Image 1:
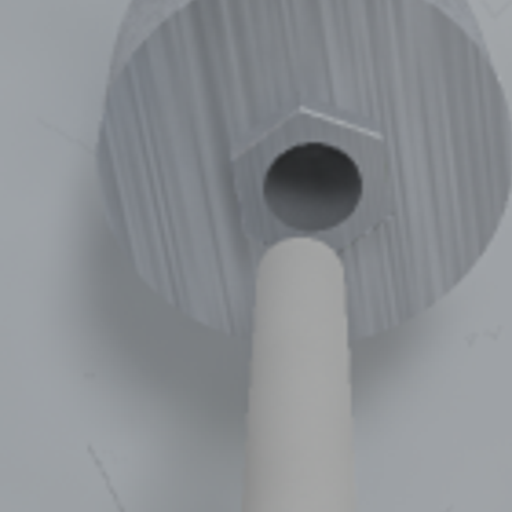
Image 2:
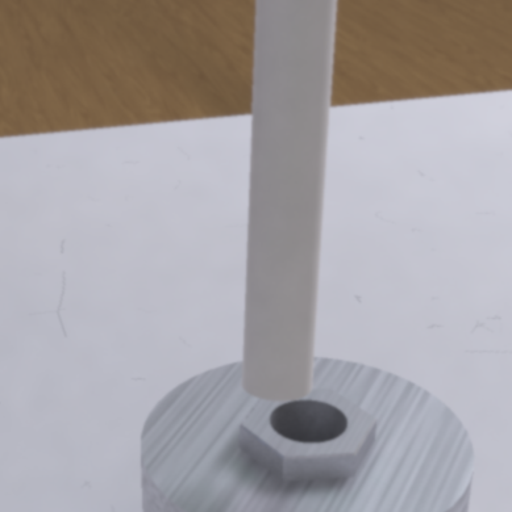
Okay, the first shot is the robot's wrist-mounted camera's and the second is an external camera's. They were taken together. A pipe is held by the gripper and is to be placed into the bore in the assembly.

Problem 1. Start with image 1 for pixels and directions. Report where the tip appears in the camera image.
(300, 277)
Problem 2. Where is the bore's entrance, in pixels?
(312, 187)
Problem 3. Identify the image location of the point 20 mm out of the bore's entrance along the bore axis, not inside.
(319, 253)
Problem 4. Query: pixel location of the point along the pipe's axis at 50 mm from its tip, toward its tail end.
(299, 453)
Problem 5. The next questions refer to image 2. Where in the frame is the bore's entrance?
(308, 420)
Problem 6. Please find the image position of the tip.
(276, 385)
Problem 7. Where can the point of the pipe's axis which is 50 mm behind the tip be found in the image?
(291, 102)
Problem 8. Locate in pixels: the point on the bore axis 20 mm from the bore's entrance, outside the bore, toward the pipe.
(313, 326)
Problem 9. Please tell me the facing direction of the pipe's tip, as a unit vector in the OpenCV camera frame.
[-0.01, 0.93, 0.37]
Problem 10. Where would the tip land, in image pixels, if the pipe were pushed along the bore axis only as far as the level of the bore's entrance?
(275, 439)
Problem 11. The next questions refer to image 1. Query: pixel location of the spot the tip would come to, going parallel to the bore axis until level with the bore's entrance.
(297, 239)
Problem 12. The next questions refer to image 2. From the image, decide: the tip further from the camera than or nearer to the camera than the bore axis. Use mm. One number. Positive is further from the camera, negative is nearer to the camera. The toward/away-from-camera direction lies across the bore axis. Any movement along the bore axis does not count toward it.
-6.5
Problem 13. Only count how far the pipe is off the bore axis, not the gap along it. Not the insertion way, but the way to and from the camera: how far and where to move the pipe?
6.5 mm farther from the camera
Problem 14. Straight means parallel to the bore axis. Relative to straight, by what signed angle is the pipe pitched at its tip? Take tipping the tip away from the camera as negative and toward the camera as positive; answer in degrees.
+6°
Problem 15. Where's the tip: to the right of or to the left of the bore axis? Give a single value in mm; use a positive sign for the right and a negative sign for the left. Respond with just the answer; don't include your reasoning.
-5.9
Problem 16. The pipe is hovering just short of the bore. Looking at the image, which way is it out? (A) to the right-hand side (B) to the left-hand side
B
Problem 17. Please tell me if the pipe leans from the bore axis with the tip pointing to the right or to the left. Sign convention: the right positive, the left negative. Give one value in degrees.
-1
